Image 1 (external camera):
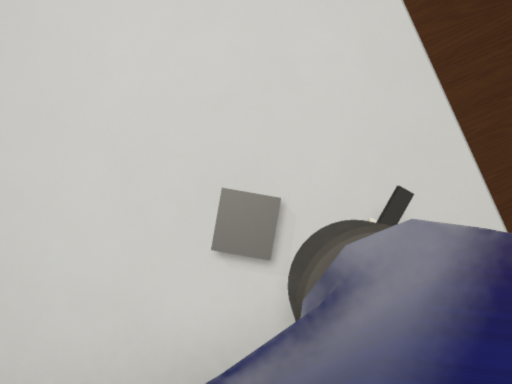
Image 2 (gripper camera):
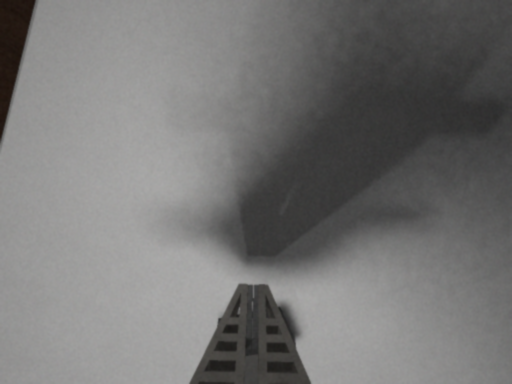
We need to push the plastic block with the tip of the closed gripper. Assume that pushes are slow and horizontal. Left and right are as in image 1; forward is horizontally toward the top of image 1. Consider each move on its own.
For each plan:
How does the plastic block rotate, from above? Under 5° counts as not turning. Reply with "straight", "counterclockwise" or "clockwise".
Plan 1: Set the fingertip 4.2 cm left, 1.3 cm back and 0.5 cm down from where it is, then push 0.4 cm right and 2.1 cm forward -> counterclockwise
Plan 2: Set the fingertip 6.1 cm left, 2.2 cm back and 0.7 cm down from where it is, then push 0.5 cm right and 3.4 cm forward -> straight
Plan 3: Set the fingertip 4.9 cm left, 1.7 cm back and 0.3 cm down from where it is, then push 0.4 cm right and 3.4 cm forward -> counterclockwise
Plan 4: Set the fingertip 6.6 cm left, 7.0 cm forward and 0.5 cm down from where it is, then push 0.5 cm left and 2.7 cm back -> counterclockwise
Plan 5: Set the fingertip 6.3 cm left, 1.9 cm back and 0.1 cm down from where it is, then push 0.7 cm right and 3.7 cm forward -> straight
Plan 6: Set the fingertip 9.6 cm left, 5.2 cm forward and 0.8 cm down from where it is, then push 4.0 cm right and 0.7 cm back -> clockwise
